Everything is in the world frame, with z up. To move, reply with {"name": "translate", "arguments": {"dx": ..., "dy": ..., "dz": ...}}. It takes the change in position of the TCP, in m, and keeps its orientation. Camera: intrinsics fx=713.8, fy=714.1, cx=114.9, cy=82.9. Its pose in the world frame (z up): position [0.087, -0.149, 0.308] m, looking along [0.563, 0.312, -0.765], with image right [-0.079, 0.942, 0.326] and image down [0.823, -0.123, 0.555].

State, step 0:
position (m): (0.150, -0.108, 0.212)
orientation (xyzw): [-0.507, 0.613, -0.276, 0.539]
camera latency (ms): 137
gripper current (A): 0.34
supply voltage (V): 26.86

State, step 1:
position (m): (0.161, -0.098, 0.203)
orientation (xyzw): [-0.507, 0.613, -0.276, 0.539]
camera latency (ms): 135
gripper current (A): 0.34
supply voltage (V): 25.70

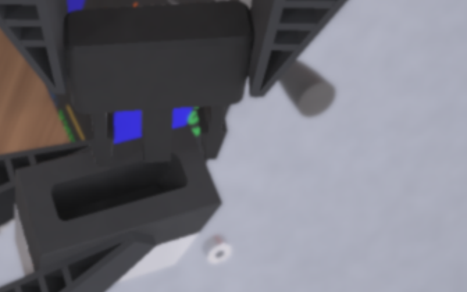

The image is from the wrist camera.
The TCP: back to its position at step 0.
{"name": "translate", "arguments": {"dx": -0.011, "dy": -0.010, "dz": 0.009}}
